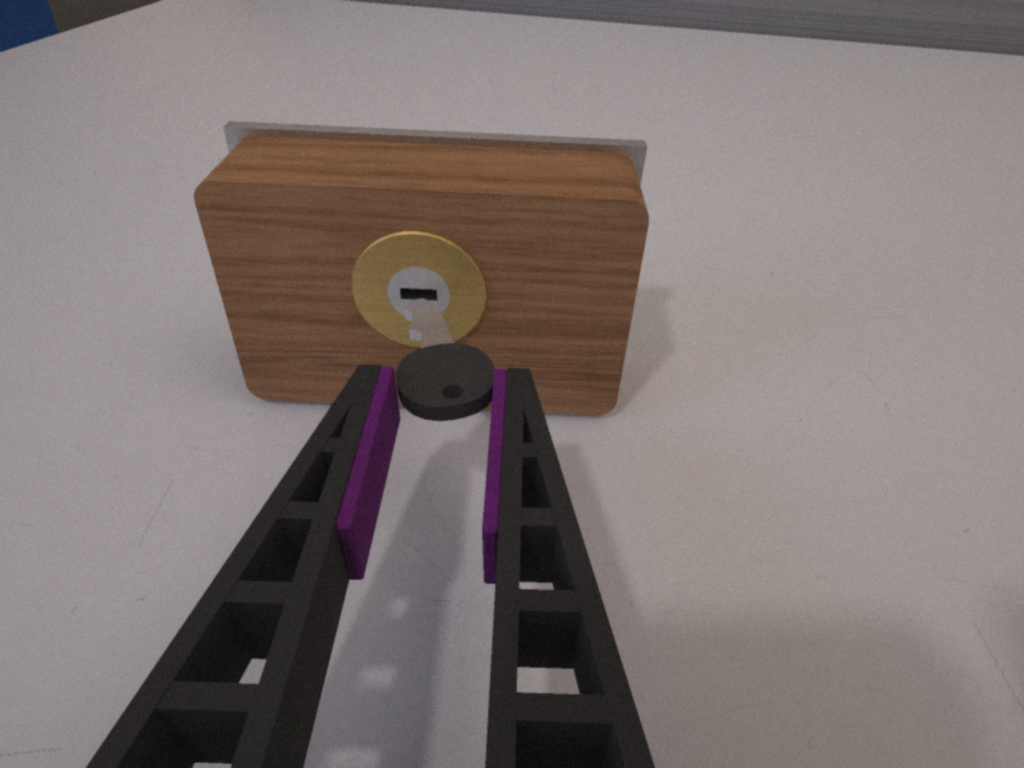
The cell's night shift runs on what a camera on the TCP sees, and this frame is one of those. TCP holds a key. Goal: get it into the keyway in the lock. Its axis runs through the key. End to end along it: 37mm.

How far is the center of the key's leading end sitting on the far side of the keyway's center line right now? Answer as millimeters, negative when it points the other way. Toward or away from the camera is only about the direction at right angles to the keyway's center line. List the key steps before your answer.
Tip at (417, 304), keyway at (418, 294)
Gap along the axis ≈ 2.3 mm
Pushed straight in, it lands at (419, 298)
Its miss has a component of 3.9 px to the far side
Scale that way ≈ 3.78 px/mm
Offset = 3.9 / 3.78 = 1.0 mm
Final answer: 1.0
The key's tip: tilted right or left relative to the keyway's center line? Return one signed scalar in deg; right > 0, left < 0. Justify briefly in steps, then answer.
Tip at (417, 304)
30 mm back along its center line: (449, 389)
If it were straight, that would be at (395, 392)
The difference has a component of 51.7 px right
At about 5.4 px/mm, that's 51.7 / 5.4 = 9.6 mm
Its rear end leans asin(9.6 / 30) = 19° that way, so its tip points left
Final answer: -19
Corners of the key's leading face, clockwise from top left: (411, 300), (422, 298), (423, 308), (412, 309)
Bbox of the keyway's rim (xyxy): [399, 287, 437, 300]
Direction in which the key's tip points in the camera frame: [-0.30, -0.62, 0.73]
